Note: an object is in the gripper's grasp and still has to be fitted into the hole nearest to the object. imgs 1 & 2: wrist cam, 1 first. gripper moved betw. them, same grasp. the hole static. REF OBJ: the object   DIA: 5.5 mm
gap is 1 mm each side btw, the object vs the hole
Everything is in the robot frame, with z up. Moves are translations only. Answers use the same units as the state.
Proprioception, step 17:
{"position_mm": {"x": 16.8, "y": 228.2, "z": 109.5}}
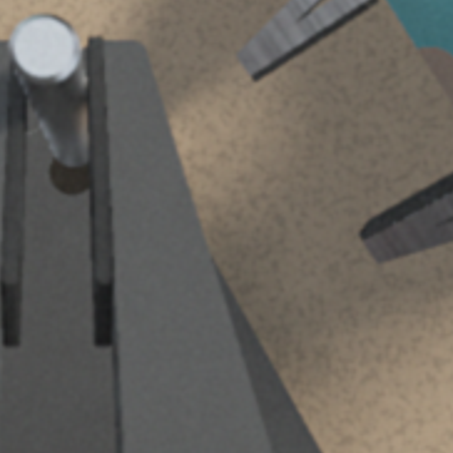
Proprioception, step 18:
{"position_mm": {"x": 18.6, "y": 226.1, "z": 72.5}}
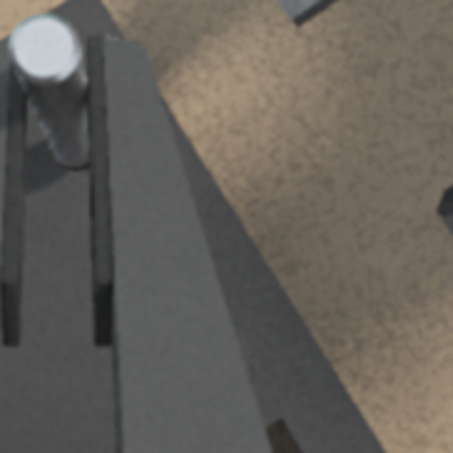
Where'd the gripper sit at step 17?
{"x": 16.8, "y": 228.2, "z": 109.5}
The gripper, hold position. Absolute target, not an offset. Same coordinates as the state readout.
{"x": 18.6, "y": 226.1, "z": 72.5}
